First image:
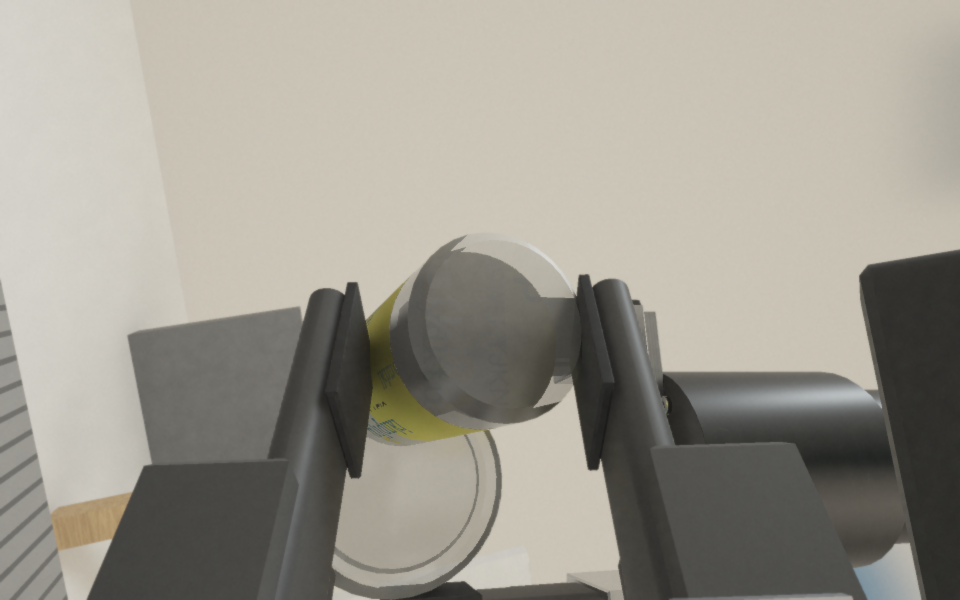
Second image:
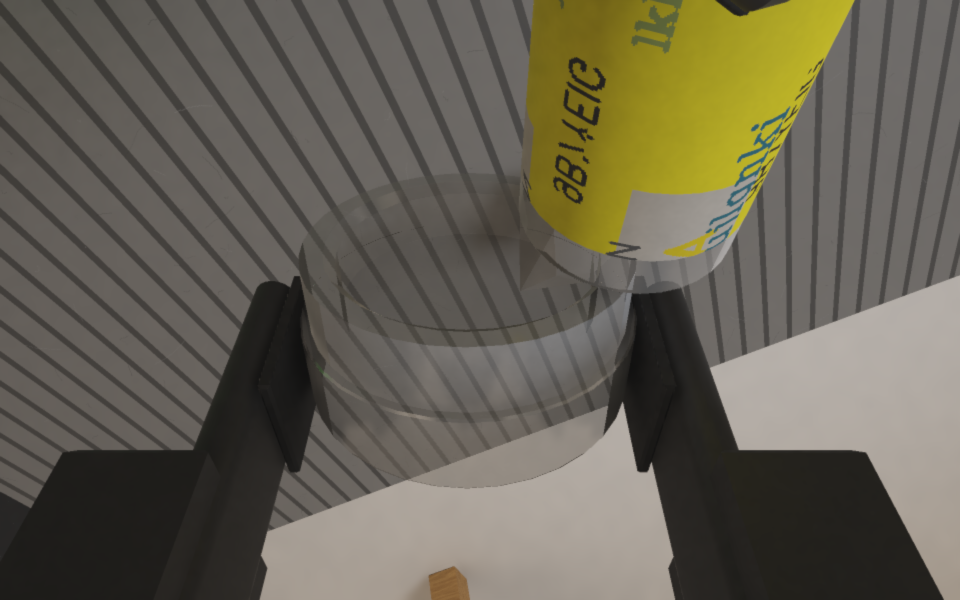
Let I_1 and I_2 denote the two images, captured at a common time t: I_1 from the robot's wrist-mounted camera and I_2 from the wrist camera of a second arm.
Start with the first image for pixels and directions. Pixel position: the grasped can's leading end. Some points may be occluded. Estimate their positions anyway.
[398, 380]
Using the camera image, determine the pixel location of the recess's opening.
[392, 480]
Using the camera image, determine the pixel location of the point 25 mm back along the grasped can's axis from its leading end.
[435, 360]
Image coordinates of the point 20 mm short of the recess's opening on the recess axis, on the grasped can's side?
[386, 480]
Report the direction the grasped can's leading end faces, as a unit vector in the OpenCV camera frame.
[-0.40, 0.27, 0.88]
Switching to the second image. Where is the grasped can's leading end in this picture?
[622, 217]
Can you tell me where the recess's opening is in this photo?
[468, 241]
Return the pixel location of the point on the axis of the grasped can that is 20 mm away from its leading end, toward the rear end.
[654, 99]
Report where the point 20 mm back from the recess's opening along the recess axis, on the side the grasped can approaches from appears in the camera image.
[466, 108]
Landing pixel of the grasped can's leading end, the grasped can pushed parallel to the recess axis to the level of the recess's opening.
[617, 246]
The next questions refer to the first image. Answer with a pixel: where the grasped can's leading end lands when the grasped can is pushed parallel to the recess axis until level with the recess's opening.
[399, 383]
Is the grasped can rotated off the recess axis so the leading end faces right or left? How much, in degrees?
19 deg left
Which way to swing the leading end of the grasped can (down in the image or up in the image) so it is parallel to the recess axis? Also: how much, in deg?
1 deg up
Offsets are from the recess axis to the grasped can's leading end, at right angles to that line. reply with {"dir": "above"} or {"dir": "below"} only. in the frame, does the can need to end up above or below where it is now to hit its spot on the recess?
{"dir": "below"}
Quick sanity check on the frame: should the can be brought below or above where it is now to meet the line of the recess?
Below
